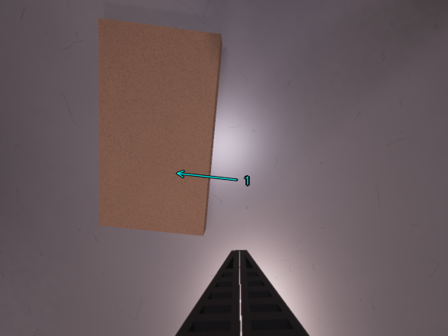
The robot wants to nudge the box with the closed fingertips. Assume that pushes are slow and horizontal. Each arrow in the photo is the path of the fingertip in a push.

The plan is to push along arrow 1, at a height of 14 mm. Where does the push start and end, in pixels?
From (236, 179) to (177, 173)

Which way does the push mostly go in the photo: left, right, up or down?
left

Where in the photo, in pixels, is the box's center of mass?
(159, 137)

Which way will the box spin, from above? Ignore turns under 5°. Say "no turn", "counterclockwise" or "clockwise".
clockwise
